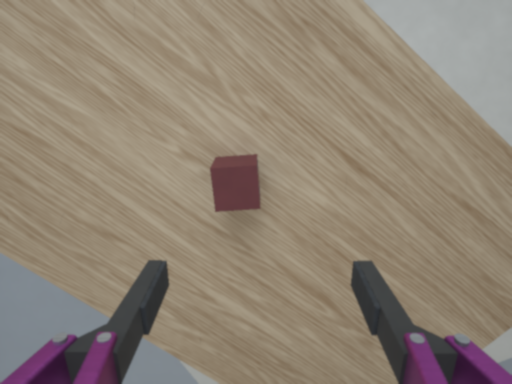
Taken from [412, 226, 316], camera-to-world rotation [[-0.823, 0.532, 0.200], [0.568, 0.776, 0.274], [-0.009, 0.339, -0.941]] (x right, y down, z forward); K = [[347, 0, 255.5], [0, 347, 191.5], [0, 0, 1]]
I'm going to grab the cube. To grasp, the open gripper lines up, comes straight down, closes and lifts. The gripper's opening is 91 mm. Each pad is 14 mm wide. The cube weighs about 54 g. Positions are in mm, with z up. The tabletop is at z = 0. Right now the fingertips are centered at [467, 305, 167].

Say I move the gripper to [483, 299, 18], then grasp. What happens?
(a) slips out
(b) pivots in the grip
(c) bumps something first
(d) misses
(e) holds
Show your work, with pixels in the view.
Open fingertips: [191, 184] and [291, 184]
Their height above the table: 18 mm
Way in: clear.
The fingers overlap it by 22 mm from their tips.
Width at the pads: 39 mm
Once gripped, the pads press on it head-on.
Weight: about 54 g
Center of mass: [237, 181], 3 mm horizontally from the middle of where it's gripped
The pads can hold that.
Answer: e

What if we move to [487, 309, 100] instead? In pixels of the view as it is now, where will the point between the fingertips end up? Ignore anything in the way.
[239, 236]

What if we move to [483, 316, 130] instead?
[248, 264]

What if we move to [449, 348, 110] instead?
[317, 258]

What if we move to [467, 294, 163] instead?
[247, 252]
